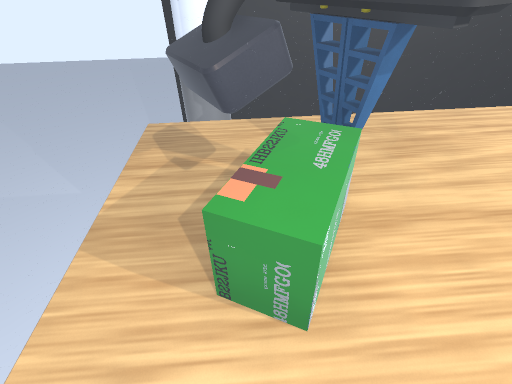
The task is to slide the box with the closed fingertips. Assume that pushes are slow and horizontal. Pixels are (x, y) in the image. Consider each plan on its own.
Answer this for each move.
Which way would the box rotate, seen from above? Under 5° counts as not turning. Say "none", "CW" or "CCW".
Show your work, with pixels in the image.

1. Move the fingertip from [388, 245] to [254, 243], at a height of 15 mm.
Center of mass: [294, 206]
Looking along the push, its line passes 15 mm left of the center of mass.
Pushing on the left turns it clockwise.
Answer: CW

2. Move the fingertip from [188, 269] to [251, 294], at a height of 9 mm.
Center of mass: [294, 206]
Looking along the push, its line passes 54 mm right of the center of mass.
Pushing on the right turns it counterclockwise.
Answer: CCW

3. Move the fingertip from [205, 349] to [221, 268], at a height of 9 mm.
Center of mass: [294, 206]
Looking along the push, its line passes 44 mm left of the center of mass.
Pushing on the left turns it clockwise.
Answer: CW

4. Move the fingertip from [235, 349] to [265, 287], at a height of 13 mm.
Center of mass: [294, 206]
The line of the push goes through the center of mass.
That leaves almost no lever to turn it.
Answer: none

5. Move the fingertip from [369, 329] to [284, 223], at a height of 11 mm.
Center of mass: [294, 206]
Looking along the push, its line passes 1 mm left of the center of mass.
The fingertip meets that side 41° from head-on, so it slides along it, and the force ends up left of the center of mass.
That turns it clockwise.
Answer: CW

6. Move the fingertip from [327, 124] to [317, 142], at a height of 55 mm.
Center of mass: [294, 206]
The line of the push goes through the center of mass.
That leaves almost no lever to turn it.
Answer: none
